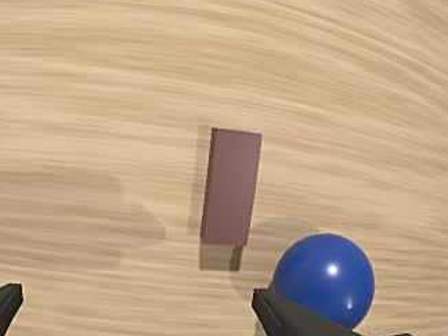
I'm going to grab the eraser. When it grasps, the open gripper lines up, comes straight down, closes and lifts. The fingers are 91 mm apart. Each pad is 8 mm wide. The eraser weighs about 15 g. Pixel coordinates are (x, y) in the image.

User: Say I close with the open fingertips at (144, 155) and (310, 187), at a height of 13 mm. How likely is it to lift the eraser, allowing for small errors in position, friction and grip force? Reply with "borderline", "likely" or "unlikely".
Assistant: borderline
